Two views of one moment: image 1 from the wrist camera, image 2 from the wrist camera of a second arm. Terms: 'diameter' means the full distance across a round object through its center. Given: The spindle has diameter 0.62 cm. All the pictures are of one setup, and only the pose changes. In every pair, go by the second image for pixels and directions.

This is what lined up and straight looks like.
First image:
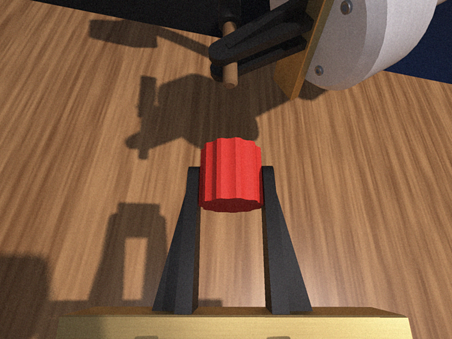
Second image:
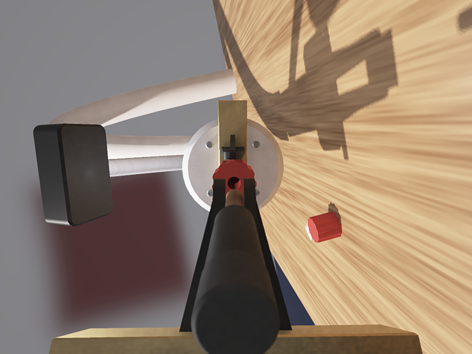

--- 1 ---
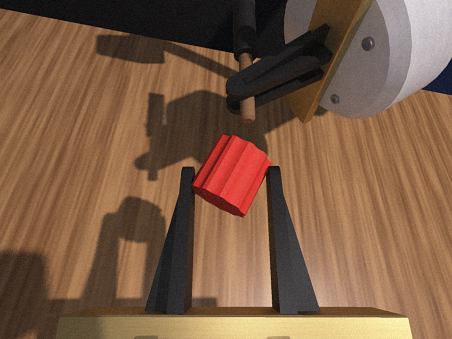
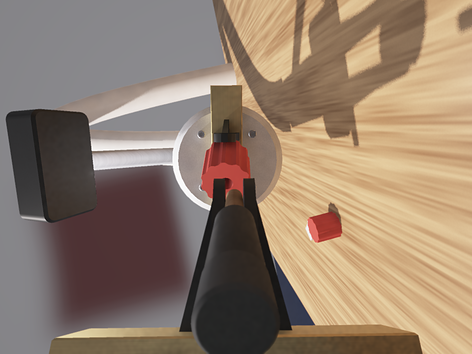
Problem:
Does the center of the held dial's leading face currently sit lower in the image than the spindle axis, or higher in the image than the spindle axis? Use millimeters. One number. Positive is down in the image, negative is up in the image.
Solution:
-2.2
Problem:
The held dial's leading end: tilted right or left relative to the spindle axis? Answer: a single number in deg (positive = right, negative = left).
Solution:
-0.8
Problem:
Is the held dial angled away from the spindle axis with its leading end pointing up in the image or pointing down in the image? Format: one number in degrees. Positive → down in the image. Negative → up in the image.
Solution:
28.1
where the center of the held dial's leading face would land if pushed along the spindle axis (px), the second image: (224, 190)
